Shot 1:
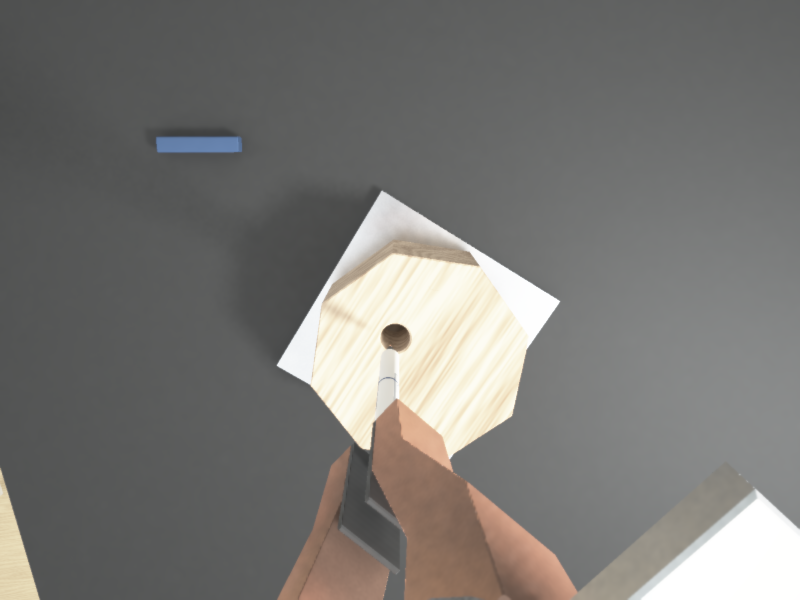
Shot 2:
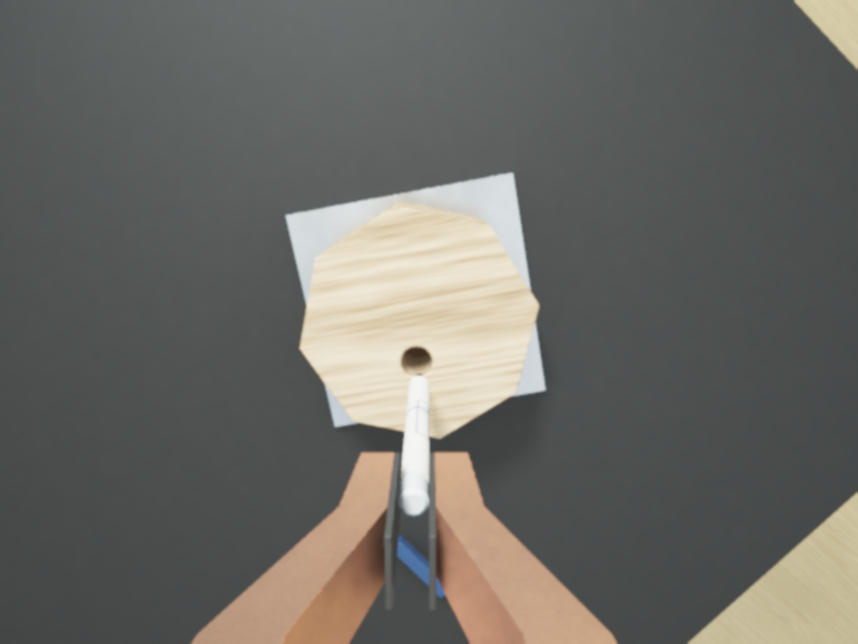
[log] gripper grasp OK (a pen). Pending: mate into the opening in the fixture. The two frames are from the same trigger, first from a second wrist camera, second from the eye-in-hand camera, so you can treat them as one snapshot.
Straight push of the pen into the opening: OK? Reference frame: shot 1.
Yes. It's lined up and straight, so guide it straight in.
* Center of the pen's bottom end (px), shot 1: (390, 345)
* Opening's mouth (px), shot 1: (395, 338)
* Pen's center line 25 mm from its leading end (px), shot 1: (389, 366)
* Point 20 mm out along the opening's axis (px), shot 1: (394, 353)
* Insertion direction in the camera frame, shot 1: [0.00, -0.23, 0.97]
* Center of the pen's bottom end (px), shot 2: (419, 372)
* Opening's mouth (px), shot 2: (416, 362)
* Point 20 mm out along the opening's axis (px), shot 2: (415, 378)
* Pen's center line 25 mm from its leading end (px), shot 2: (418, 394)
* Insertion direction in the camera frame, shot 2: [0.00, -0.23, 0.97]
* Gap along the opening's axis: 9.5 mm
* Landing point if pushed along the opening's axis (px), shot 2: (420, 365)
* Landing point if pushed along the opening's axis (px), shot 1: (390, 338)
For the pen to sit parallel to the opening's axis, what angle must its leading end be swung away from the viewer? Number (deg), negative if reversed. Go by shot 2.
0
